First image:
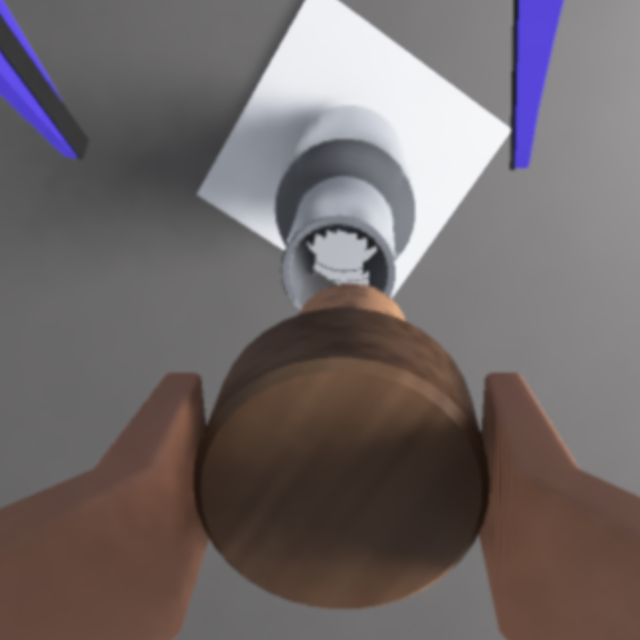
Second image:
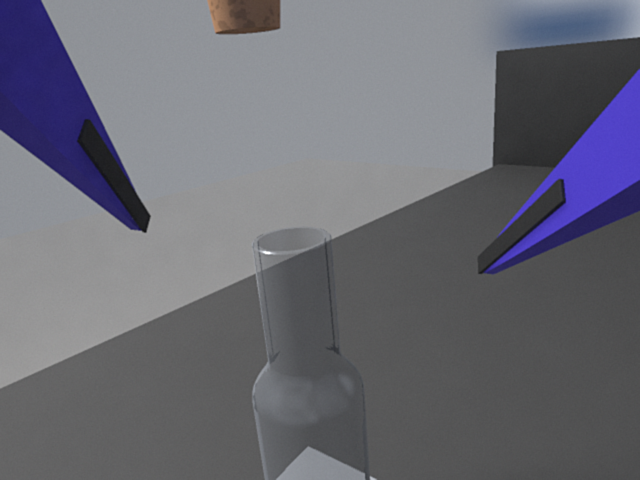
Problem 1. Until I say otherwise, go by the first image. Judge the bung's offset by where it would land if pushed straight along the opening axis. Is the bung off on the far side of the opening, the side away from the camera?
No
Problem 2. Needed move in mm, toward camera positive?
-9.8 mm
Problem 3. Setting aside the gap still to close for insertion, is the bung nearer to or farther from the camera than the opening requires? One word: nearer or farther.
nearer
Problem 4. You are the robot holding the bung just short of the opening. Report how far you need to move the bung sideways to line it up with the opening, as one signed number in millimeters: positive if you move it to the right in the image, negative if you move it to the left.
-3.2 mm
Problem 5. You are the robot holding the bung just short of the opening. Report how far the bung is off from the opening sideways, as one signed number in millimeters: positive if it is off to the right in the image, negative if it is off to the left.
+3.2 mm
